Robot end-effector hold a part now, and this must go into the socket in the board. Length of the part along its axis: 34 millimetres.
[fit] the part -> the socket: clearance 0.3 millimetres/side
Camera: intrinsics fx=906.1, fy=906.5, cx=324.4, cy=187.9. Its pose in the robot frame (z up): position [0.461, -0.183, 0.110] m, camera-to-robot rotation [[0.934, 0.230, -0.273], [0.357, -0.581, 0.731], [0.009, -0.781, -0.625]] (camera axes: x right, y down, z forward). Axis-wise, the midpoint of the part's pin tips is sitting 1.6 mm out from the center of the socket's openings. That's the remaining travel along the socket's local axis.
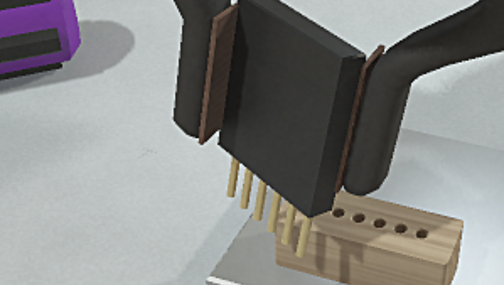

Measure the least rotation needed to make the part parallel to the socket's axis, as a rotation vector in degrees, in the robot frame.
[9, -7, 0]
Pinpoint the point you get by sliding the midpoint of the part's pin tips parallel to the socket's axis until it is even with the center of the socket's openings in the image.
(264, 231)
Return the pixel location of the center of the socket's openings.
(368, 220)
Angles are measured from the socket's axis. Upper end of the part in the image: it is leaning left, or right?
right
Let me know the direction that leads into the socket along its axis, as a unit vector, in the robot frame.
[0.00, 0.00, -1.00]
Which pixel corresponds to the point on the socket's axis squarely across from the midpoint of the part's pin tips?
(369, 212)
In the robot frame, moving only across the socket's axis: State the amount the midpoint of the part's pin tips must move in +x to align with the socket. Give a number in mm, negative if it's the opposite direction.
14.3
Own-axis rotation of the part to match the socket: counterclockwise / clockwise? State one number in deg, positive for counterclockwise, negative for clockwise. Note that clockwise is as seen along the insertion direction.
28
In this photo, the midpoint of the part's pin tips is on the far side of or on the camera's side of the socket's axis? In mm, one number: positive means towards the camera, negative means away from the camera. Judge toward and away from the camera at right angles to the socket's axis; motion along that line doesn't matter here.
2.8
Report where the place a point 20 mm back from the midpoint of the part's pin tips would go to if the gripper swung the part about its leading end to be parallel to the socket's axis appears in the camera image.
(259, 117)
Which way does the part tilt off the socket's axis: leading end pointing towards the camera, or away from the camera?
Towards
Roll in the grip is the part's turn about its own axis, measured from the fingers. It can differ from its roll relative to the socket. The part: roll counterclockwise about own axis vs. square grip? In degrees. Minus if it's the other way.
-28
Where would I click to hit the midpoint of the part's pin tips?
(264, 224)
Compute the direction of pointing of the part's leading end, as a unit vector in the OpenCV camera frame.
[-0.18, 0.82, 0.54]
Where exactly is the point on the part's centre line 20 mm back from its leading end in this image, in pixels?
(284, 112)
